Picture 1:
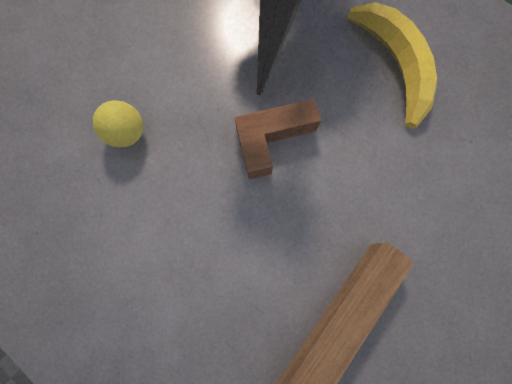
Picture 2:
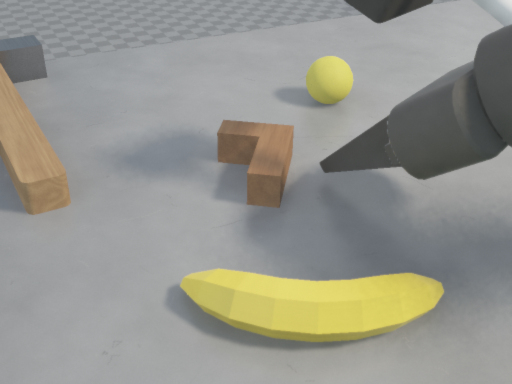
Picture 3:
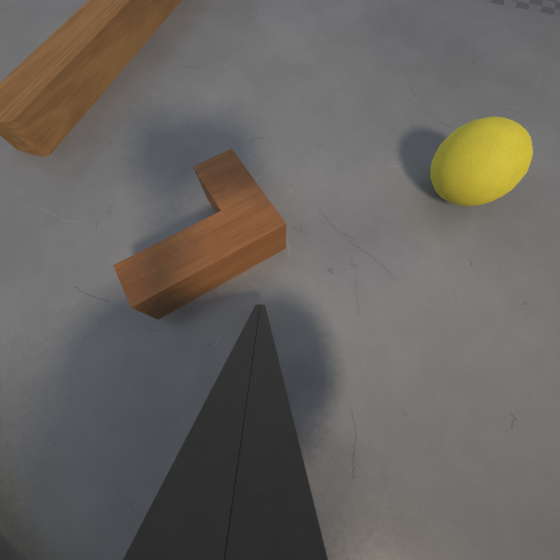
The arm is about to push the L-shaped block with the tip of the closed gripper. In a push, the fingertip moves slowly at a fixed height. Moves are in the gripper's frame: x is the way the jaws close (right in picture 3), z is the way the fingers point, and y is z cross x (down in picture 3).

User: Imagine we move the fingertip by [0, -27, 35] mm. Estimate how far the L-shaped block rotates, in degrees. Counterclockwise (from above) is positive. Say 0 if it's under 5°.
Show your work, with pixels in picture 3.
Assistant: The push goes from [261, 310] to [260, 227].
In picture 3, it goes mostly up.
The center of mass is at [216, 236]. Projected to the push's height, it's at [218, 240].
The push's line passes right of the center of mass.
Pushing up, right of the center of mass, turns it counterclockwise.
Answer: 21

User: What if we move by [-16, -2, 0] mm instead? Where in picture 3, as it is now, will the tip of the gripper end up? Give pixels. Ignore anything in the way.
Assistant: [226, 307]
